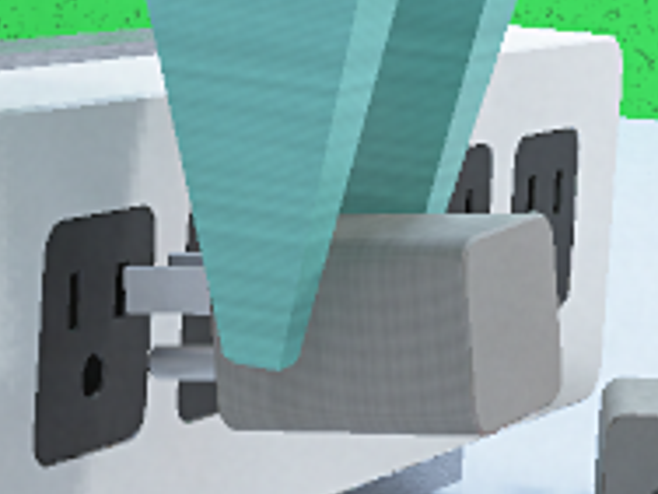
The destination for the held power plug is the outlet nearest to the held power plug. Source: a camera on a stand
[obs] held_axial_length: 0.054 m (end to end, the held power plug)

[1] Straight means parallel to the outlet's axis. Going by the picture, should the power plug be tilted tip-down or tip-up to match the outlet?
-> tip-up

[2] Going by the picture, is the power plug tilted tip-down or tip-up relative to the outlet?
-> tip-down

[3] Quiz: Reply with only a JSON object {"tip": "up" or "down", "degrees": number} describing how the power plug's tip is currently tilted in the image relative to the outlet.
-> {"tip": "down", "degrees": 7}

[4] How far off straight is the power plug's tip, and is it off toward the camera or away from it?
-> 2°, away from the camera

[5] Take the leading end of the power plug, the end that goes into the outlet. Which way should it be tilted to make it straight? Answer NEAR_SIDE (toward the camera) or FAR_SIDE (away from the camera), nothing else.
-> NEAR_SIDE

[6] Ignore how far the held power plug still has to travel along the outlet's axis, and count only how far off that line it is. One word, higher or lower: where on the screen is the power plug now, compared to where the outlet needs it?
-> higher

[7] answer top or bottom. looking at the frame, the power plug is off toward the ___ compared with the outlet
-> top

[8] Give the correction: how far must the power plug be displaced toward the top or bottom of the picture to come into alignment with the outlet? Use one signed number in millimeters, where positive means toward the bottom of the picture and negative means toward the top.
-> +3.1 mm
